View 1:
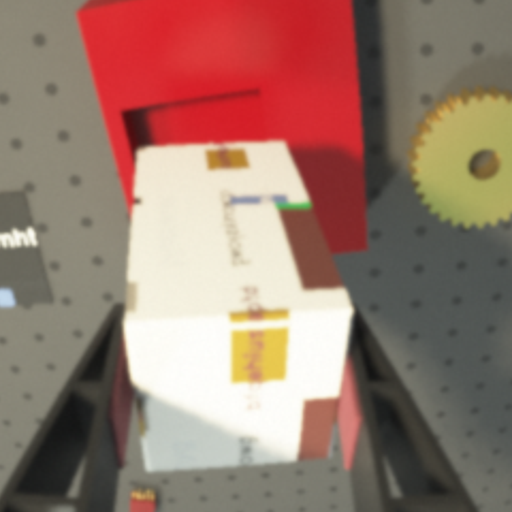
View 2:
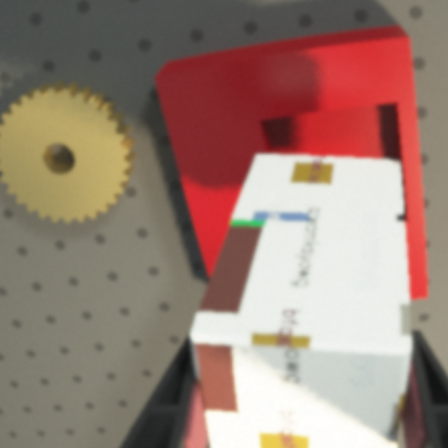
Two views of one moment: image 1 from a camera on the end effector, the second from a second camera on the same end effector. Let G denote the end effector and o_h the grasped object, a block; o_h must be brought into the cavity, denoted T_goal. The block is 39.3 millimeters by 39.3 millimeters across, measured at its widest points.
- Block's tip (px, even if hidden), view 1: [212, 207]
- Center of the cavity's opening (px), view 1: [201, 161]
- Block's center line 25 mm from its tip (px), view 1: [219, 253]
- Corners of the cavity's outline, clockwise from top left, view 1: [119, 110], [260, 88], [277, 210], [150, 227]
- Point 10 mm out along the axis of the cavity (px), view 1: [200, 175]
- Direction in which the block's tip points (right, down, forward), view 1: [-0.09, -0.61, 0.79]
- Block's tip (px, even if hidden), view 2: [326, 216]
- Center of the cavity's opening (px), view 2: [337, 172]
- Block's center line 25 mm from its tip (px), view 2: [320, 264]
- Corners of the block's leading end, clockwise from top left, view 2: [260, 156], [395, 162], [386, 272], [265, 266]
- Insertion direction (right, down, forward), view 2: [0.00, -0.64, 0.77]
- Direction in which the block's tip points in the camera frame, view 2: [0.09, -0.67, 0.74]
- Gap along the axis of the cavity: 31.0 mm
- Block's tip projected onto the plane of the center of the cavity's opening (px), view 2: [324, 173]
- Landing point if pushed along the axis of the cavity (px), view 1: [215, 159]
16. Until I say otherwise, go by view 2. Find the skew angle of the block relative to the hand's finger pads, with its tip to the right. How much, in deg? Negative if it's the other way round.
5
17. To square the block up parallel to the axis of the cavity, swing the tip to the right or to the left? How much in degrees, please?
6 deg left
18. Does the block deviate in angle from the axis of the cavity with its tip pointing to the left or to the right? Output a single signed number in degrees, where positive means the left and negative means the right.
-6
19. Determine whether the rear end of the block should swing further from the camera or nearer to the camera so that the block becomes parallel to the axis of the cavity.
Nearer
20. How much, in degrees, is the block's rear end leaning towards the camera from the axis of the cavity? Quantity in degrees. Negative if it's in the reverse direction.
-2
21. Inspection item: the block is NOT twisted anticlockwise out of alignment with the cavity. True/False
True
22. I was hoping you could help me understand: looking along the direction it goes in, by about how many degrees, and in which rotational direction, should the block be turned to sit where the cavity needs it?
9° counterclockwise
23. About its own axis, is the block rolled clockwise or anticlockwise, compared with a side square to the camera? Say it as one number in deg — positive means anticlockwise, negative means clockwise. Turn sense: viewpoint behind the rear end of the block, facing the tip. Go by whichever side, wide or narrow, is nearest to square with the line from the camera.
6
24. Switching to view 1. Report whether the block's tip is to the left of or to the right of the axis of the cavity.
Right
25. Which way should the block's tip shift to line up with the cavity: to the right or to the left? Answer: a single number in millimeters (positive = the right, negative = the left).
-4.4
